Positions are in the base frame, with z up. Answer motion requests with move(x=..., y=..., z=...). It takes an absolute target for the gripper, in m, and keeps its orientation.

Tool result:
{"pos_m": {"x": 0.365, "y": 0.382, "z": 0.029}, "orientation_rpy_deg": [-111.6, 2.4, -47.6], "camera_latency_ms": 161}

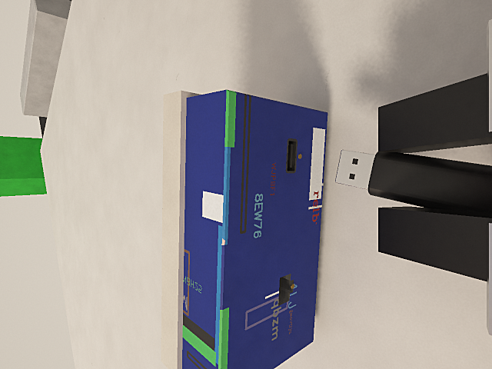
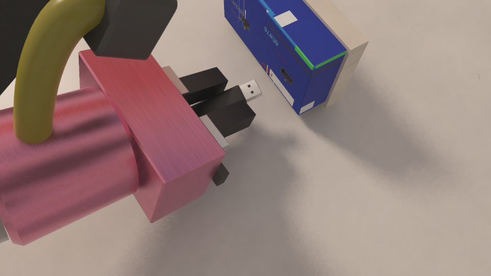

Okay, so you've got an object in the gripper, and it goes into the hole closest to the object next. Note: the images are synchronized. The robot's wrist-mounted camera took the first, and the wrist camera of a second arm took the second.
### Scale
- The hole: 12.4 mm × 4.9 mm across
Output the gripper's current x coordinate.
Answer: 0.365 m
